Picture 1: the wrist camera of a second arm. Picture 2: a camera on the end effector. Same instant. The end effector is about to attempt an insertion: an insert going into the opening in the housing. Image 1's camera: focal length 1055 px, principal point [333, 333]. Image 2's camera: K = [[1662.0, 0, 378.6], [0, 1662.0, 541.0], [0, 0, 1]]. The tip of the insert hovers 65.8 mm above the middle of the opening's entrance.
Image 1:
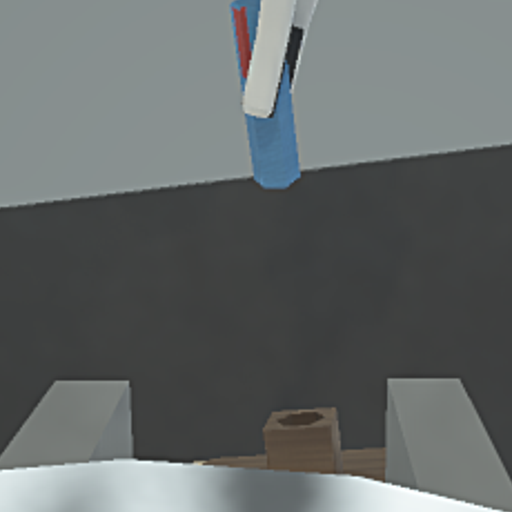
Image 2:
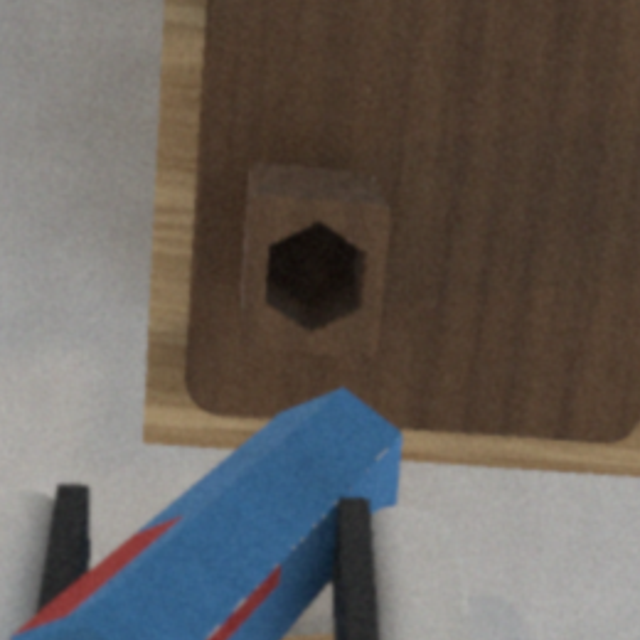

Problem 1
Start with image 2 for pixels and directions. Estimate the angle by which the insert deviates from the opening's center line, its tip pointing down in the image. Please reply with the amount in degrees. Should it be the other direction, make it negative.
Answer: -1

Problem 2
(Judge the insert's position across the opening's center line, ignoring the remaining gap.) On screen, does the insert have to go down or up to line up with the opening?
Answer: Up

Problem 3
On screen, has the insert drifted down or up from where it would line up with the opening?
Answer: Down

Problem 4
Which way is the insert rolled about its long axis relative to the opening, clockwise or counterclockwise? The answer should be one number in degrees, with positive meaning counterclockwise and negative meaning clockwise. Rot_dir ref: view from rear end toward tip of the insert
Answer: +1

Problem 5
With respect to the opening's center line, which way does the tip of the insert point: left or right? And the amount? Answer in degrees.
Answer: 22° right

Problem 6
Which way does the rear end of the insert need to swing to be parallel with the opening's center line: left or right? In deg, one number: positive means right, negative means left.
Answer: +22
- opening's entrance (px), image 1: [300, 418]
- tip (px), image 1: [277, 180]
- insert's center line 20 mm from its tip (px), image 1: [268, 108]
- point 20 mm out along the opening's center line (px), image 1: [292, 349]
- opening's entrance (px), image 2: [315, 277]
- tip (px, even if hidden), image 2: [341, 455]
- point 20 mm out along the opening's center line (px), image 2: [322, 315]
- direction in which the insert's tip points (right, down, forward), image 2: [0.29, -0.36, 0.89]
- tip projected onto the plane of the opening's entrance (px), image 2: [310, 289]
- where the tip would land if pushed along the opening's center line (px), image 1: [305, 419]

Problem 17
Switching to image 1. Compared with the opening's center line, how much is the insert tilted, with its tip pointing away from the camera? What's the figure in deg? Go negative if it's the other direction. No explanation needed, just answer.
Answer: +22

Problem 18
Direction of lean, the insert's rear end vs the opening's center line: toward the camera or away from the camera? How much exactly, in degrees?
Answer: 22° toward
